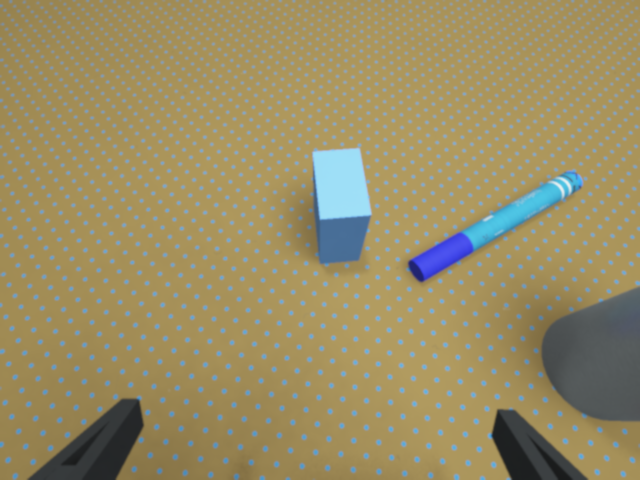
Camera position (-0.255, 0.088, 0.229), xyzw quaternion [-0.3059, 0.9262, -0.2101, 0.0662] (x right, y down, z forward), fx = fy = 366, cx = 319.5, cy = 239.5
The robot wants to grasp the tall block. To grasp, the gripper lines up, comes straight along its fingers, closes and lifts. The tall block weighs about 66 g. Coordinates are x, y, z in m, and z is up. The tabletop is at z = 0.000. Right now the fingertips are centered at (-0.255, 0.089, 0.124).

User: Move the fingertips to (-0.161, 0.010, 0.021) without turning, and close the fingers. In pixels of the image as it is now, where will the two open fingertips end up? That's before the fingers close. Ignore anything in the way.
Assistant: (203, 210) and (343, 214)

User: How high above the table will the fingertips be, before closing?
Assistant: 0.021 m

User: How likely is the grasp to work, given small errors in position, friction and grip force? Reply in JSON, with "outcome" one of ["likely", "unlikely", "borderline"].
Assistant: {"outcome": "unlikely"}

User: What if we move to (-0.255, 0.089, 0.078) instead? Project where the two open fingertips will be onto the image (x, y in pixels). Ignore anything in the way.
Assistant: (195, 413) and (439, 420)

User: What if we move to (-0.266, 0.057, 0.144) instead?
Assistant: (240, 322) and (633, 333)

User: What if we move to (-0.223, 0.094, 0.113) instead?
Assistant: (72, 356) and (372, 365)

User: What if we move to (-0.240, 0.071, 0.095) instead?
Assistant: (185, 341) and (439, 348)

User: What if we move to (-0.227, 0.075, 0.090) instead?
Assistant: (158, 331) and (400, 337)
